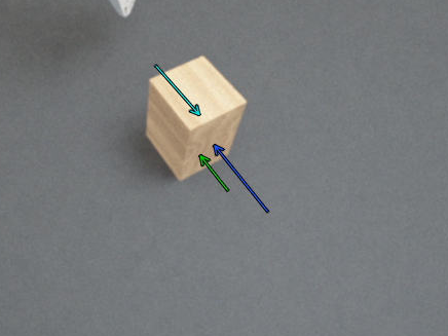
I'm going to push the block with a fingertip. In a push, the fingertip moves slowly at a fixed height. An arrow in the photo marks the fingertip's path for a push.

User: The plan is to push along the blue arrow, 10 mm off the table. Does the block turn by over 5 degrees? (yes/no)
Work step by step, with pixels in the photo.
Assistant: The push goes from [267, 211] to [214, 145].
In the photo, it goes mostly up.
The center of mass is at [191, 119]. Projected to the push's height, it's at [187, 136].
The push's line passes right of the center of mass.
Pushing up, right of the center of mass, turns it counterclockwise.
Answer: yes
